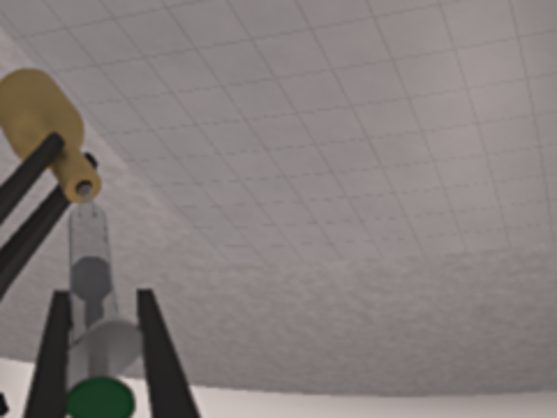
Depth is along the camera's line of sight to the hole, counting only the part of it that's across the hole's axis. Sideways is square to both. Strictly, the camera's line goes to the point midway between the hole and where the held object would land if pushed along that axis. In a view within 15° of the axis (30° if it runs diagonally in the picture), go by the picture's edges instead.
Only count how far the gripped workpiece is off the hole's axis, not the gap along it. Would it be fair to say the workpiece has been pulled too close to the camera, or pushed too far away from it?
pulled
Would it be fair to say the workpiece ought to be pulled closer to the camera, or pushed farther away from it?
pushed
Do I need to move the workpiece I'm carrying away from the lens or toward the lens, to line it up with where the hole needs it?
I need to move it away from the lens.
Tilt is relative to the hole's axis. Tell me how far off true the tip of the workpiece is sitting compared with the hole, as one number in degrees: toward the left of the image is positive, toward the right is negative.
-12°
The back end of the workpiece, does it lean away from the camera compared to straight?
No
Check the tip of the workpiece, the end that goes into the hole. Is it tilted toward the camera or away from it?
Away from it
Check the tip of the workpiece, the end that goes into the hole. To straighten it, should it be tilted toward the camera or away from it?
Toward the camera
